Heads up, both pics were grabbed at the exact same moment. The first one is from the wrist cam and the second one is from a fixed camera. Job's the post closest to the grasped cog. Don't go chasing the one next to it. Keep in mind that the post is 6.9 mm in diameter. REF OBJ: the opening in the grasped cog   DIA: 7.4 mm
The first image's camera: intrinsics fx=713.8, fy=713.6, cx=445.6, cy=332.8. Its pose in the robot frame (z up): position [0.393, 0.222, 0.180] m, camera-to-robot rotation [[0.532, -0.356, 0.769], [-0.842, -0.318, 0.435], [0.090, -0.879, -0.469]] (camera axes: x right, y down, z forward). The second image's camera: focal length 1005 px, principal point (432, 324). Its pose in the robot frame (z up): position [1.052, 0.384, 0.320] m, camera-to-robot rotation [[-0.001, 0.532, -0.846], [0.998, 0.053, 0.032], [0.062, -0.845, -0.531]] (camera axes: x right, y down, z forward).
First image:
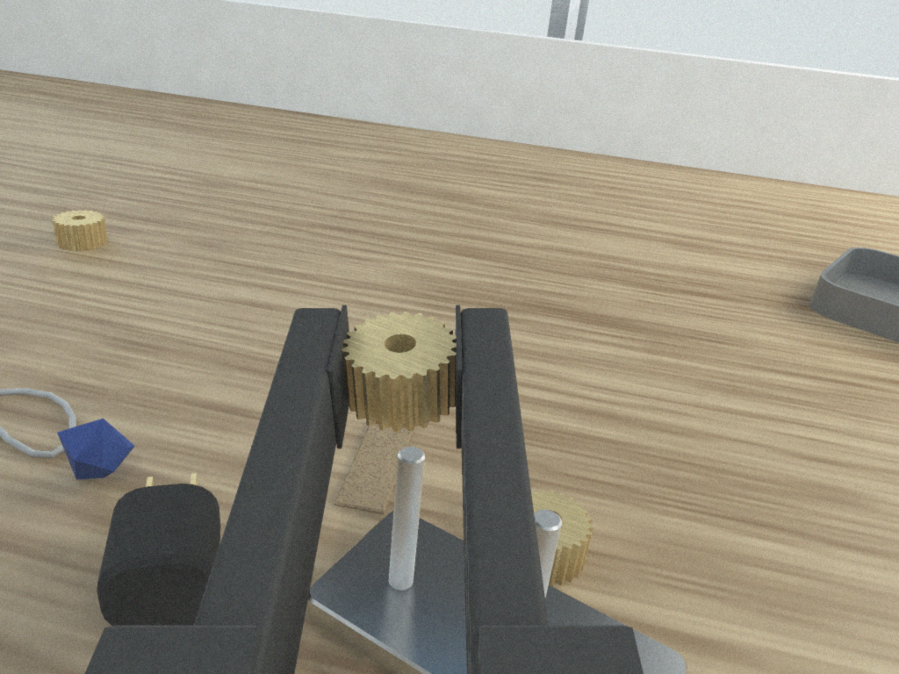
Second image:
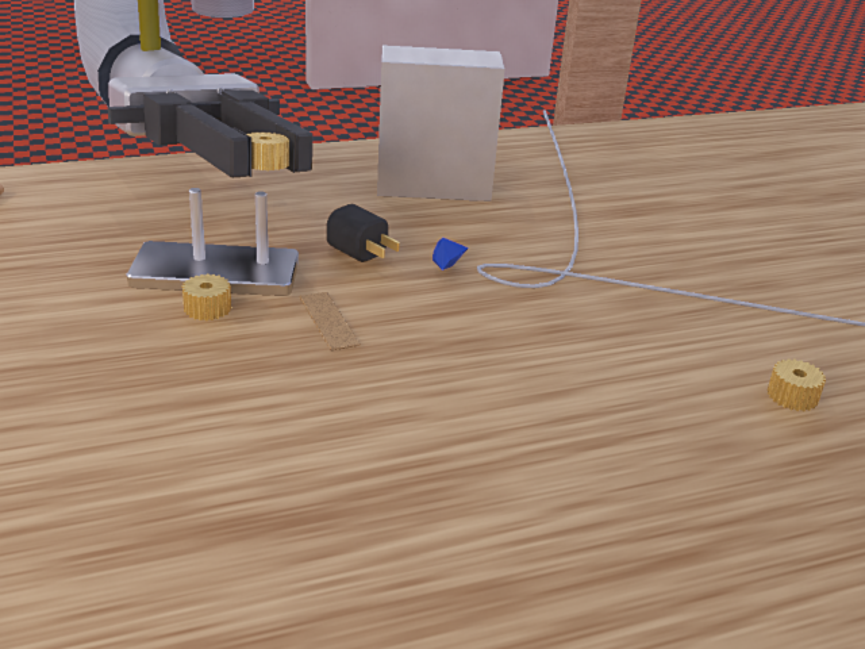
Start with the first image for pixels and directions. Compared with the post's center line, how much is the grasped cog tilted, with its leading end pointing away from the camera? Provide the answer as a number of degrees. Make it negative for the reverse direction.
6.5

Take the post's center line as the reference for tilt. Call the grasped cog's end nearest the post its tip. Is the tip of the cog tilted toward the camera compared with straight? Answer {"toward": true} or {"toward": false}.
{"toward": false}

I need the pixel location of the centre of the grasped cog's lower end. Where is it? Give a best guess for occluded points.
(402, 394)

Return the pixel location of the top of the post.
(411, 453)

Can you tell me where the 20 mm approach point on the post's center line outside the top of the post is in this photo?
(417, 387)

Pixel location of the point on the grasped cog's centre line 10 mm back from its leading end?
(401, 361)

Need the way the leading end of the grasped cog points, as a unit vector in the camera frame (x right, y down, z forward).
[0.00, 0.82, 0.57]

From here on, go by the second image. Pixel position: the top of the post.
(260, 193)

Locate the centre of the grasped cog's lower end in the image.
(265, 164)

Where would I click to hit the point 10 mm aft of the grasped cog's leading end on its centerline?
(265, 147)

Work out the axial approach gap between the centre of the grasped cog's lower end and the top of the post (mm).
17.6

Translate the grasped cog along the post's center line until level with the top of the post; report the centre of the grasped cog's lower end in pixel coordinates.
(266, 192)

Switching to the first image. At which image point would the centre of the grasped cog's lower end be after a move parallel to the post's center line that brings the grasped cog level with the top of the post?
(398, 452)

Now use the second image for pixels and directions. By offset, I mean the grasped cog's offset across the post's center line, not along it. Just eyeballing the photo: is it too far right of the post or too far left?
It's too far right.

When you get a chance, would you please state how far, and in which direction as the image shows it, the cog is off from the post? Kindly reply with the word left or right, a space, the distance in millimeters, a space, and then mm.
right 3.1 mm
